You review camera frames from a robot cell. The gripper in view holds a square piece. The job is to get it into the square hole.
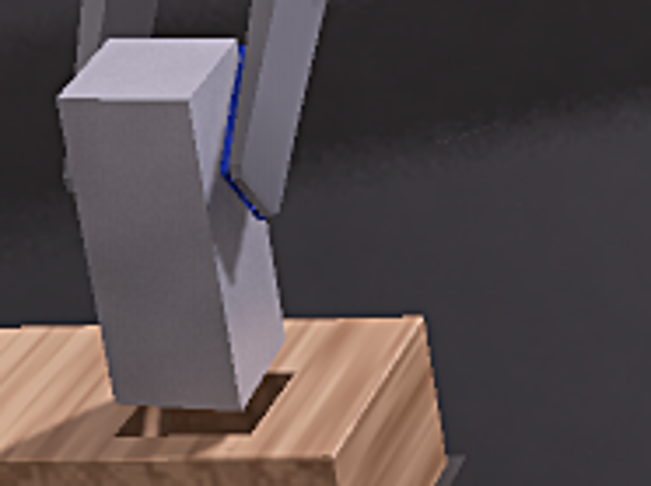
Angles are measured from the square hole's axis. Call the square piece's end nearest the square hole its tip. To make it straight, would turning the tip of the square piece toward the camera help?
Yes
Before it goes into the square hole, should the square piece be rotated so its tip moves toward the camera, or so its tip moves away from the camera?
It should be rotated so its tip moves toward the camera.
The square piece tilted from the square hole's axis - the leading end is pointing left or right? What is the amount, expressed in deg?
0 deg
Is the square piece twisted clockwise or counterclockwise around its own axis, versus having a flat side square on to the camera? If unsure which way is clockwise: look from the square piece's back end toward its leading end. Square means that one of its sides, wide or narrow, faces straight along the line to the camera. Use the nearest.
clockwise
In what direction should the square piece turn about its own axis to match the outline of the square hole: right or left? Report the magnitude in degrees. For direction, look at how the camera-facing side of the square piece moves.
2 deg right
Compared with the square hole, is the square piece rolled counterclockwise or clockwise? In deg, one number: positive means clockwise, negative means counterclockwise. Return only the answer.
2
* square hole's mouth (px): [206, 404]
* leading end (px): [201, 371]
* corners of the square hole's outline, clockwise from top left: [163, 375], [295, 372], [251, 435], [113, 436]
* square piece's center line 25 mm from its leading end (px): [178, 245]
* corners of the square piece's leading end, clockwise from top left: [162, 334], [285, 340], [241, 411], [114, 404]
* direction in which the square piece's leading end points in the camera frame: [0.15, 0.93, 0.34]
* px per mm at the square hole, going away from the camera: 2.3
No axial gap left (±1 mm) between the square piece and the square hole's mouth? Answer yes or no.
no
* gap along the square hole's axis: 5.7 mm
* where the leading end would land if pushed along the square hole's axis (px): [206, 401]
